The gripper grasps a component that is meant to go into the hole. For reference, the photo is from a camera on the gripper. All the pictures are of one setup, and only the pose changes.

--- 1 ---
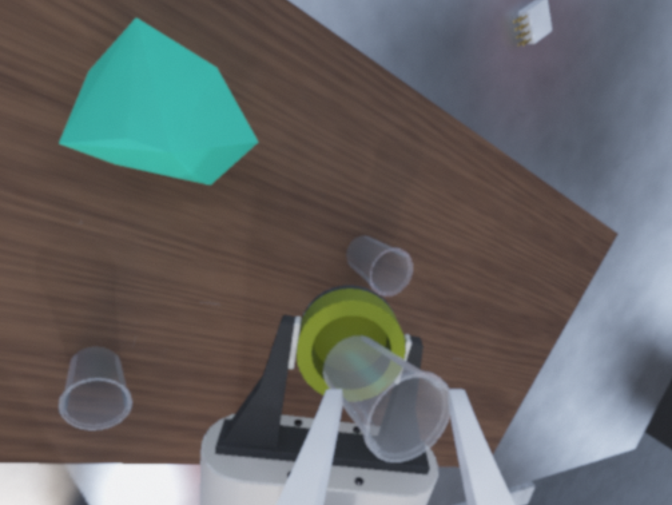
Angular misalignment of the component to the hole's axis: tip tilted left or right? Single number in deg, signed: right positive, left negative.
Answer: -21
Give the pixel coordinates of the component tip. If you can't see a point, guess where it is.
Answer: (353, 366)
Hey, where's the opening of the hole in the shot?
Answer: (352, 353)
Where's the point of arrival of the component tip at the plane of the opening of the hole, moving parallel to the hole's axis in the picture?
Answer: (353, 360)
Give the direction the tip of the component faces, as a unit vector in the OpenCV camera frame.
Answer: [-0.50, -0.38, 0.78]

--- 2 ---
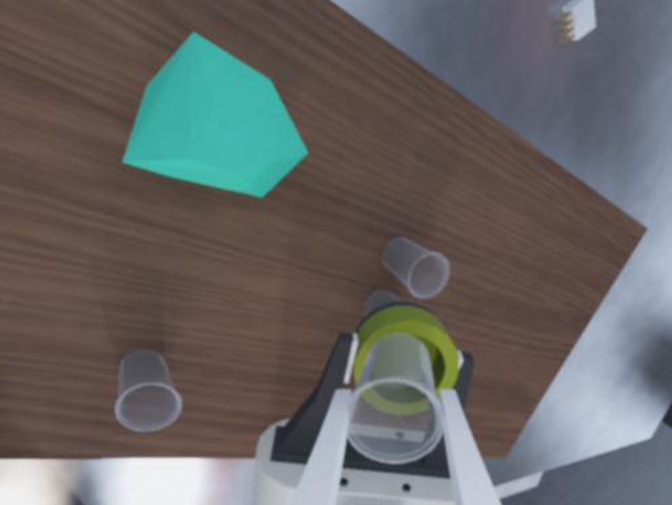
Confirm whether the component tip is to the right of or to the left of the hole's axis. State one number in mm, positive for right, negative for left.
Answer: -2.7
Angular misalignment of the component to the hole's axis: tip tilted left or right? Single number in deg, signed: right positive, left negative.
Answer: 9
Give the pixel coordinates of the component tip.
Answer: (398, 361)
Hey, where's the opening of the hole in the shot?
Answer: (407, 370)
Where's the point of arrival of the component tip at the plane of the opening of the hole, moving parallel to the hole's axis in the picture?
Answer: (397, 358)
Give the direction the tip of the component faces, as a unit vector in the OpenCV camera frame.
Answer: [0.04, -0.44, 0.90]
